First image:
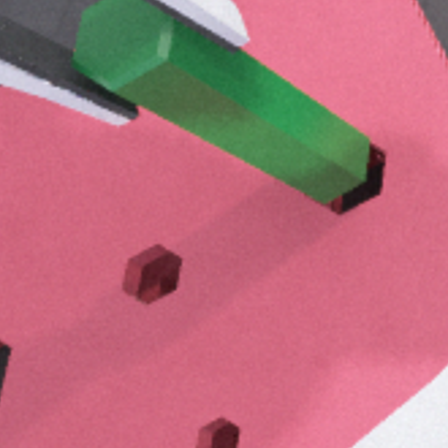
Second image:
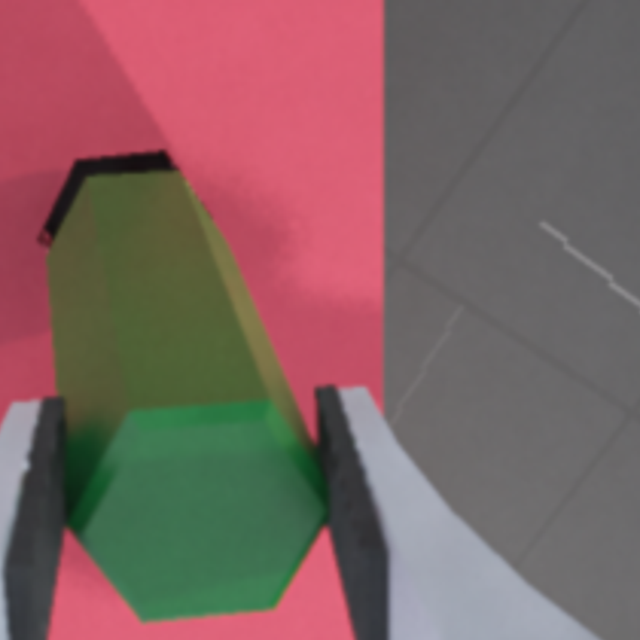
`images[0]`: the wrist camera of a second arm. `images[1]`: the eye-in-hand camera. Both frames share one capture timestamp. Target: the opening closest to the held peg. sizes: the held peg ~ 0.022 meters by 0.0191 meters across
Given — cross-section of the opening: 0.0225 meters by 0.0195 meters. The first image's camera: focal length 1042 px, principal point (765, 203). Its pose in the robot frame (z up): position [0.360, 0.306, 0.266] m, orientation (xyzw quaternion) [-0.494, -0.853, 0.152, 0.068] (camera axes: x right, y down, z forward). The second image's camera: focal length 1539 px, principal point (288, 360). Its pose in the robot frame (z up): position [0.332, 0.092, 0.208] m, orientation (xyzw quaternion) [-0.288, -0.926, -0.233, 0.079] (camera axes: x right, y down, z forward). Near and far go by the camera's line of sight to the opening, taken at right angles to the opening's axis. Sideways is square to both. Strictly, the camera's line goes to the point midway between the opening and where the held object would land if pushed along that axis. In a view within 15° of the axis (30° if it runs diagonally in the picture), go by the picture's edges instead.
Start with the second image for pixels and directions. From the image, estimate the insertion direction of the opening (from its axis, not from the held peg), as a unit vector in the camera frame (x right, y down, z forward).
[-0.28, -0.39, 0.88]
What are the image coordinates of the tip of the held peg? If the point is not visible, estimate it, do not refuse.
(137, 247)
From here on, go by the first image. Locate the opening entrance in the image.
(345, 173)
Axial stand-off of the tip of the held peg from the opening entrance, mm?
7.1 mm
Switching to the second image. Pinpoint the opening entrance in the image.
(126, 229)
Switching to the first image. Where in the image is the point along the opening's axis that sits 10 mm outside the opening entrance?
(328, 158)
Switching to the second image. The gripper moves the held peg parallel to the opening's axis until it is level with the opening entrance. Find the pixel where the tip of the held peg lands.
(126, 229)
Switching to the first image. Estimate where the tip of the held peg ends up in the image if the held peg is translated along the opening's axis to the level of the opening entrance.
(345, 173)
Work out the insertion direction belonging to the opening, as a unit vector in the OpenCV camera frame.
[0.03, 0.33, 0.94]
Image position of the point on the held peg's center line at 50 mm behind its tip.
(197, 79)
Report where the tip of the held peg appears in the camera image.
(333, 162)
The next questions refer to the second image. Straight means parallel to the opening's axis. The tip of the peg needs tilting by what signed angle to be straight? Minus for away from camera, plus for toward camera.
+4°
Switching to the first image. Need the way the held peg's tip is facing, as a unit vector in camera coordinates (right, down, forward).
[0.15, 0.29, 0.95]
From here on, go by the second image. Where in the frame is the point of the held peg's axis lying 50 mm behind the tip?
(179, 414)
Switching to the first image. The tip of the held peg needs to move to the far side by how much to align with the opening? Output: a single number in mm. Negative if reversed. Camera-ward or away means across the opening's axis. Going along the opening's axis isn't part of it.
0.0
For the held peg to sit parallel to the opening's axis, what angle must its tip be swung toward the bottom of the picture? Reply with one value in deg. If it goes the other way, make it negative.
6
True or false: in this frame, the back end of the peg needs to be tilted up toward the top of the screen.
True
